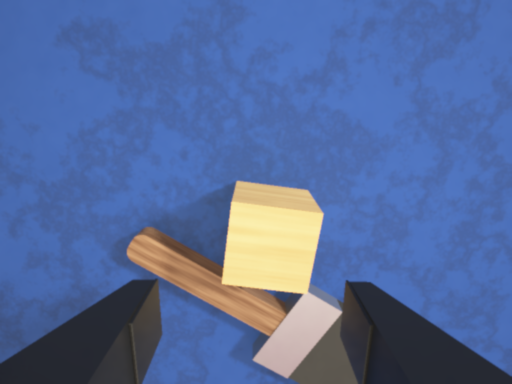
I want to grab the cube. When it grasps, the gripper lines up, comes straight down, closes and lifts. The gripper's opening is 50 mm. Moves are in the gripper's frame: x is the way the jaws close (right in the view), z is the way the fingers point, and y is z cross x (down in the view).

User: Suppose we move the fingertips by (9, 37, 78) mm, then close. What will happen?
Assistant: It slips out as the fingers close.

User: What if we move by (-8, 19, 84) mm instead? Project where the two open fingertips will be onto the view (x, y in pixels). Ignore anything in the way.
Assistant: (193, 241) and (282, 242)

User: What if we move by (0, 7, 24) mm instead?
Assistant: (182, 282) and (321, 284)

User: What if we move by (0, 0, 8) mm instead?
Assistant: (168, 289) and (334, 291)
